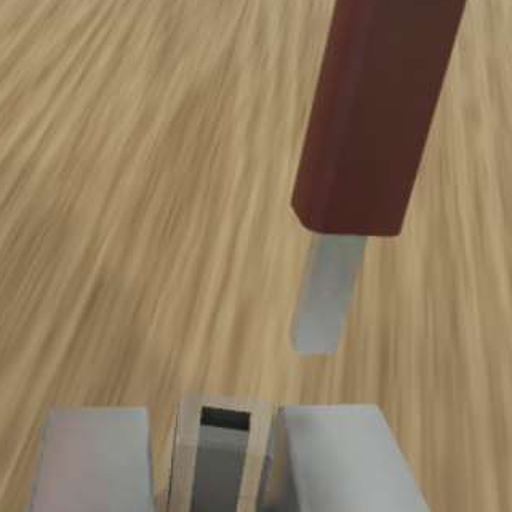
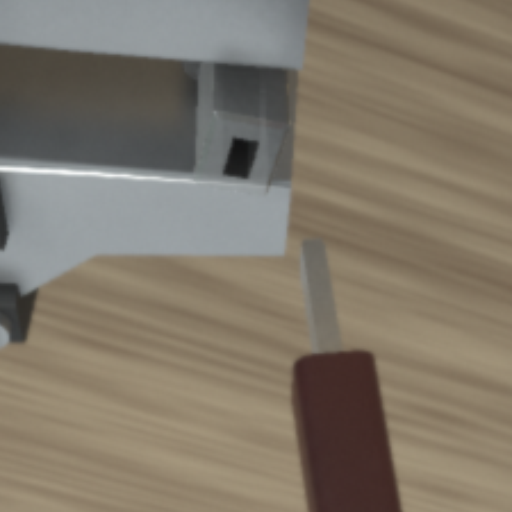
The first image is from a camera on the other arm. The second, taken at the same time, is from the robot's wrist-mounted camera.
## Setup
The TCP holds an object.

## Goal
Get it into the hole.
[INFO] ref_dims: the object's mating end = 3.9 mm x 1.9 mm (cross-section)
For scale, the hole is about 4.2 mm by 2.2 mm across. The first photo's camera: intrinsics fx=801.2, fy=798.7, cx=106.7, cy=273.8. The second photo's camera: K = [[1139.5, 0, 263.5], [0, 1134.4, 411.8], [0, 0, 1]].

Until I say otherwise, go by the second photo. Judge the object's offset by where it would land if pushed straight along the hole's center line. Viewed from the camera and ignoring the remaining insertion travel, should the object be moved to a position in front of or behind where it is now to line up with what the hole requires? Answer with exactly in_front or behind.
in_front
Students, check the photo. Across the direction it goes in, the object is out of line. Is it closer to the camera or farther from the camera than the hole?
Farther
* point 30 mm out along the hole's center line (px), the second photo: (239, 472)
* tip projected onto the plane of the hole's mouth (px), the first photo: (306, 367)
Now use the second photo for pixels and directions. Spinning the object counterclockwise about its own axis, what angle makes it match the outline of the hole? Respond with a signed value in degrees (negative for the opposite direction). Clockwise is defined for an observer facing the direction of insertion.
-13.1
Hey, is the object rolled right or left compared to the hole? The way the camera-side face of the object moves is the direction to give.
left
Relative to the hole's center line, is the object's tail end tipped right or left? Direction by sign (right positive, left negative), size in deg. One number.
5.7
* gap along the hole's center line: 2.2 mm
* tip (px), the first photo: (310, 349)
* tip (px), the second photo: (310, 250)
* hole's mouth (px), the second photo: (240, 158)
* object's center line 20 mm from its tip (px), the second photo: (343, 452)
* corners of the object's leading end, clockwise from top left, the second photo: (302, 239), (320, 238), (318, 260), (301, 261)
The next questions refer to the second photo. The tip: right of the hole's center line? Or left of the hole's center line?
right
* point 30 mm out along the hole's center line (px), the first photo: (273, 85)
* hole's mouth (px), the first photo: (225, 418)
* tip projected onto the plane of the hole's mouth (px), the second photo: (309, 231)
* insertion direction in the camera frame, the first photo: [-0.01, 0.80, 0.60]
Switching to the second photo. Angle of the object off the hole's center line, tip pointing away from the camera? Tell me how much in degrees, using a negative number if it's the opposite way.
-4.3
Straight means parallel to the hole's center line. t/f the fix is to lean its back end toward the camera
true
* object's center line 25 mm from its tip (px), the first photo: (380, 74)
